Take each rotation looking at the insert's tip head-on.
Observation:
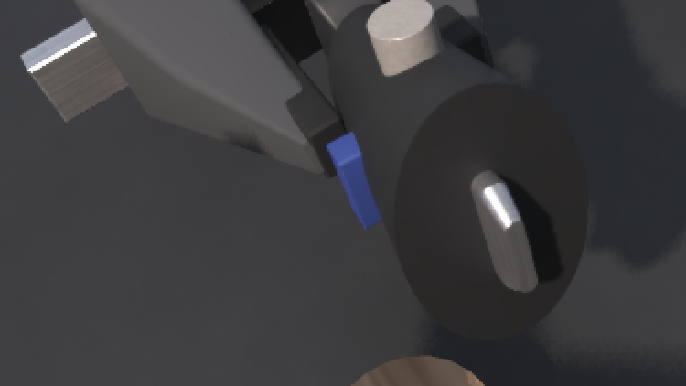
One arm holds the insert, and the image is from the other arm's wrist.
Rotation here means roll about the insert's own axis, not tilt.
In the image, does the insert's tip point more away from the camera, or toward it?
Toward
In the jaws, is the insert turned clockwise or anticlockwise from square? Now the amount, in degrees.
Clockwise, 2.5°
